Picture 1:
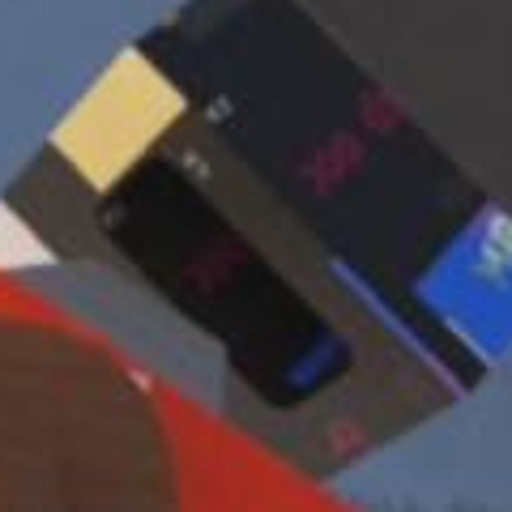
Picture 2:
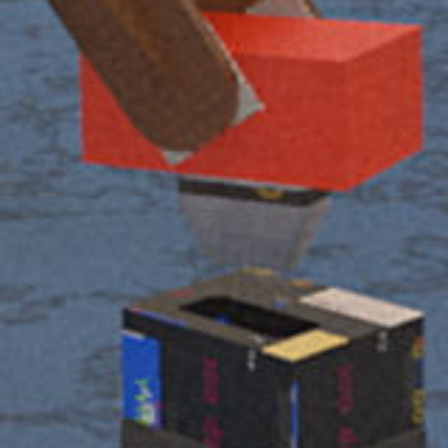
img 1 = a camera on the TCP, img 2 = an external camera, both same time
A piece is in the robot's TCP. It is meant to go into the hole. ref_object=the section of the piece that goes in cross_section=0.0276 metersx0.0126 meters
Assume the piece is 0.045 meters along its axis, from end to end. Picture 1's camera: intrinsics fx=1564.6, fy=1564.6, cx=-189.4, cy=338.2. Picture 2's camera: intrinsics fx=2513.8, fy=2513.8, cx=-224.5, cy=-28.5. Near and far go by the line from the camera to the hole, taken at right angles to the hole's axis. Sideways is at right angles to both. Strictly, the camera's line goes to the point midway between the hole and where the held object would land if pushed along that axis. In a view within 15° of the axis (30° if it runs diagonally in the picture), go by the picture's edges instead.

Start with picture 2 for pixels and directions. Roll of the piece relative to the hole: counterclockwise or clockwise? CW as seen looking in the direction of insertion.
Counterclockwise
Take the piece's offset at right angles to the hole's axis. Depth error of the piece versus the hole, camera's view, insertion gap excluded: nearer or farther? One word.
nearer
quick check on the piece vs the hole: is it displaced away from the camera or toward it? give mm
toward the camera, 2 mm
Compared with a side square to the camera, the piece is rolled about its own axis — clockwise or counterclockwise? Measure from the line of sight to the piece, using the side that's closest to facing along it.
Clockwise
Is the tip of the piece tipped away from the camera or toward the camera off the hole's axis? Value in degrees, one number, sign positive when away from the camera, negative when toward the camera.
-1
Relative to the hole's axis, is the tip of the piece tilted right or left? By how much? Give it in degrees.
0 degrees
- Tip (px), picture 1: (144, 325)
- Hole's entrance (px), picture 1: (219, 285)
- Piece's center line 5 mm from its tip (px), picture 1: (116, 354)
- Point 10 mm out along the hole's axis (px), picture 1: (167, 337)
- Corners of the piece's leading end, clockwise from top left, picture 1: (85, 252), (230, 349), (204, 398), (65, 304)
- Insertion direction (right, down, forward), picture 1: [0.65, -0.51, 0.56]
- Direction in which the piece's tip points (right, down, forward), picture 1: [0.64, -0.53, 0.55]
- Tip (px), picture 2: (254, 262)
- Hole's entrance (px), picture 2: (248, 316)
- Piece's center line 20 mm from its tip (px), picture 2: (252, 161)
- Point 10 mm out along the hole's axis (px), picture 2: (247, 267)
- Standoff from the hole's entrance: 12 mm
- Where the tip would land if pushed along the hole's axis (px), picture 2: (254, 319)
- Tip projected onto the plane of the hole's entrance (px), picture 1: (207, 266)
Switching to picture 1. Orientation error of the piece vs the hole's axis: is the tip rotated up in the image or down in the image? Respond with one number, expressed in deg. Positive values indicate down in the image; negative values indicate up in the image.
-1
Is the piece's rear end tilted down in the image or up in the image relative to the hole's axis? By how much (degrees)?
1 degree down
